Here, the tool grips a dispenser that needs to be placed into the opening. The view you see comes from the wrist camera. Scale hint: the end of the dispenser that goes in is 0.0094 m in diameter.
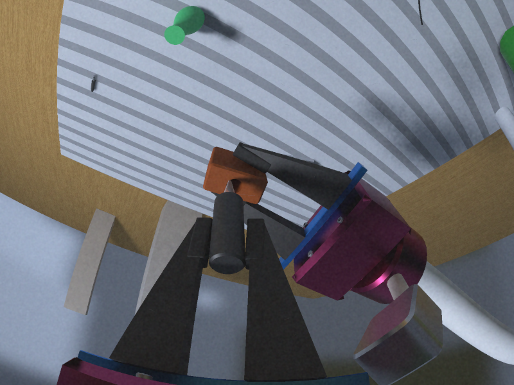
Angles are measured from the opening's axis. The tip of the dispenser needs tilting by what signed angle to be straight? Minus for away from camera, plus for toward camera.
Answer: -10°

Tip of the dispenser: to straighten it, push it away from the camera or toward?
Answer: Away

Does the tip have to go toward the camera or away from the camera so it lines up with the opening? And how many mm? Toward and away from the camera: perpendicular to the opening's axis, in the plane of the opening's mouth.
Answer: away, 5 mm

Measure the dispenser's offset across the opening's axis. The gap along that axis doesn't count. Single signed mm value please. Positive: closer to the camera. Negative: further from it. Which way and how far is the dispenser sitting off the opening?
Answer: 5
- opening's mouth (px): x=234, y=186
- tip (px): x=229, y=181
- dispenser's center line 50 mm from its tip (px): x=227, y=244
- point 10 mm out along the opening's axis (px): x=234, y=193
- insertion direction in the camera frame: [-0.08, -0.48, 0.87]
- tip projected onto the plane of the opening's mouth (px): x=229, y=179
